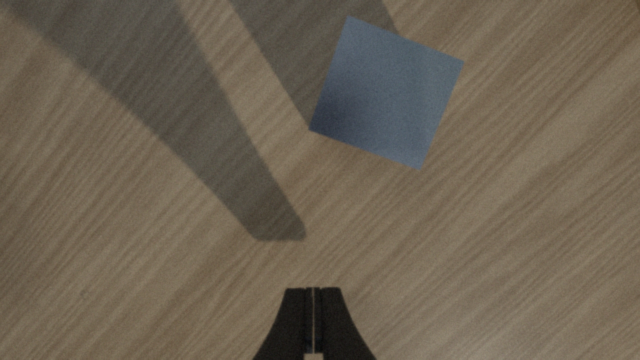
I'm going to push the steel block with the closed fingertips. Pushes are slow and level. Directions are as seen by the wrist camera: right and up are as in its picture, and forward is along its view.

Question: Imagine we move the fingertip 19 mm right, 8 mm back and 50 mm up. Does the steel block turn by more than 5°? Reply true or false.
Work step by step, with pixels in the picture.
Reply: The push goes from (313, 293) to (378, 124).
In the picture, it goes mostly up.
The center of mass is at (373, 100).
The push's line passes right of the center of mass.
Pushing up, right of the center of mass, turns it counterclockwise.
Answer: true
